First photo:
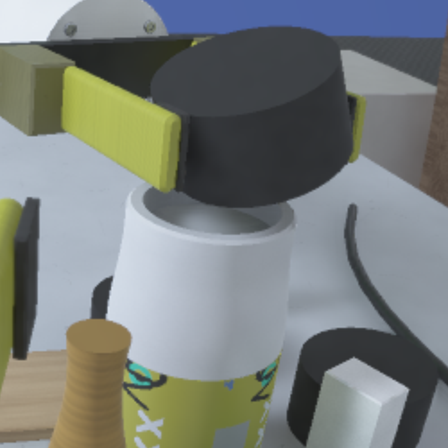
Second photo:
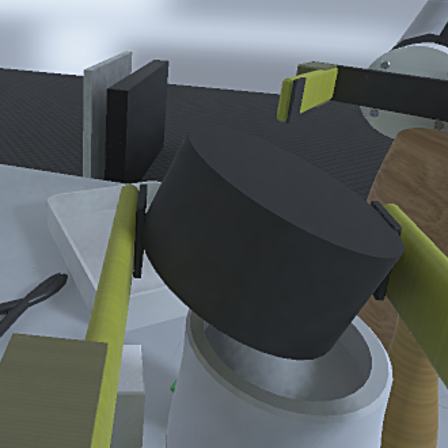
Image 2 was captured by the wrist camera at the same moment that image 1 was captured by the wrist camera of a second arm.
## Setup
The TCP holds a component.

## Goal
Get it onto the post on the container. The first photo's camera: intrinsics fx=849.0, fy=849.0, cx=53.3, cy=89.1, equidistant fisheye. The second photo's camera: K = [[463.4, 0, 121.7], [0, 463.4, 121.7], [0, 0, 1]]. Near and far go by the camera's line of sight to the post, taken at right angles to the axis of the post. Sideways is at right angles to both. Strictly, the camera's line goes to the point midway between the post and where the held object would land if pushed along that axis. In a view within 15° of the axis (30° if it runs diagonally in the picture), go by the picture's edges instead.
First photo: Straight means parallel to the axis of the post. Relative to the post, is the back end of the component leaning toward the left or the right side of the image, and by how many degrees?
Toward the left side, 17 degrees
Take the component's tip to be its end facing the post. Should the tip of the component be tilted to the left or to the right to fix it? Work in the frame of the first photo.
The tip should be tilted to the left.
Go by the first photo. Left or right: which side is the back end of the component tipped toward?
Left
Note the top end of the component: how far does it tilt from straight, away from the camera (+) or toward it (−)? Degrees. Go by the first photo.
-14°
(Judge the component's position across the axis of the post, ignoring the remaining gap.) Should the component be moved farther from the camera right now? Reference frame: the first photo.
No
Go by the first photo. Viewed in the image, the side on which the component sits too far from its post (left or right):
Right
